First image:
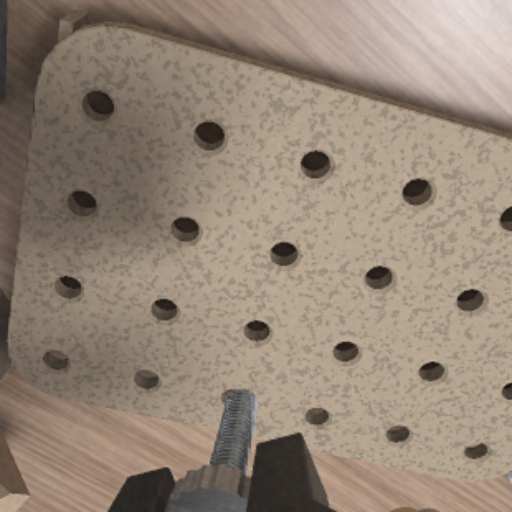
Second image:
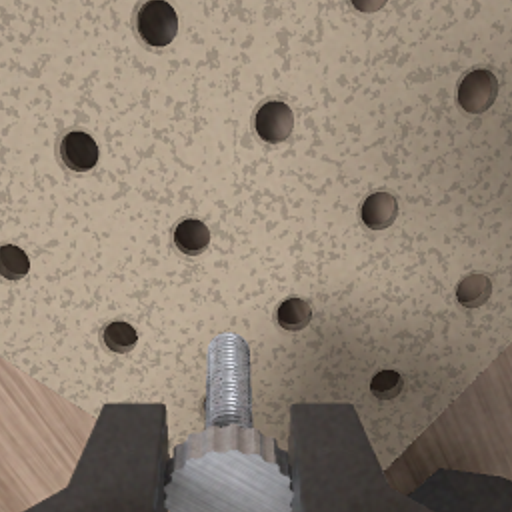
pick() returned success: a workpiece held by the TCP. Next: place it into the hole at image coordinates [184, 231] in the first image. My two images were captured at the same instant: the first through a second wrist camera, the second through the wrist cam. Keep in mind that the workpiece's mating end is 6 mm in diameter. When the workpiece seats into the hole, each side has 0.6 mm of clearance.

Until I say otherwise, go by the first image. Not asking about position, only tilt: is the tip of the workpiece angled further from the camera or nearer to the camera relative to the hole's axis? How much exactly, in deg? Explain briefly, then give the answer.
If it were straight, the workpiece would be seen about 45° from end-on
It's seen about 35° from end-on
Its rear end leans 45 - 35 = 10° nearer to the camera, so its tip points further from the camera
=> further, 10°

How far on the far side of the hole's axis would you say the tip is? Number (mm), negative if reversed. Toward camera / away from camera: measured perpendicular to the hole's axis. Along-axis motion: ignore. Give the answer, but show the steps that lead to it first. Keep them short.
The first image: tip at (242, 401), hole at (184, 231)
The second image: tip at (228, 349), hole at (294, 316)
Let g be the gap along the axis, d the offset away from the first image's camera, and s the offset to the right in the first image
s ≈ 17.3 mm
In the first image it looks 27.8 mm out along the axis: 0.51 g + 0.86 d - 0.09 s = 27.8
In the second image it looks 2.5 mm out along the axis: 0.32 g - 0.68 d - 0.66 s = 2.5
Solving: g = 51.3 mm, d = 3.7 mm
=> +3.7

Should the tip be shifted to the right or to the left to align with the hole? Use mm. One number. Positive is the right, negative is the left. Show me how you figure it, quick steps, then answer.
Tip at (242, 401), hole at (184, 231)
Gap along the axis ≈ 51.6 mm
Pushed straight in, it lands at (250, 253)
Its miss has a component of 68.2 px to the right
Scale that way ≈ 3.94 px/mm
Offset = 68.2 / 3.94 = 17.3 mm
=> -17.3

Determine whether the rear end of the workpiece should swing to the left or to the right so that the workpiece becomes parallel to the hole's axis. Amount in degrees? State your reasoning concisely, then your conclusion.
Tip at (242, 401)
20 mm back along its center line: (225, 478)
If it were straight, that would be at (237, 497)
The difference has a component of 15.0 px to the left
At about 6.51 px/mm, that's 15.0 / 6.51 = 2.3 mm
Its rear end leans asin(2.3 / 20) = 7° that way, so its tip points to the right
=> right, 7°
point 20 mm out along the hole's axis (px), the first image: (173, 275)
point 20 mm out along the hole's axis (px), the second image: (301, 350)
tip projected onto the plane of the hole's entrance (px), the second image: (231, 257)
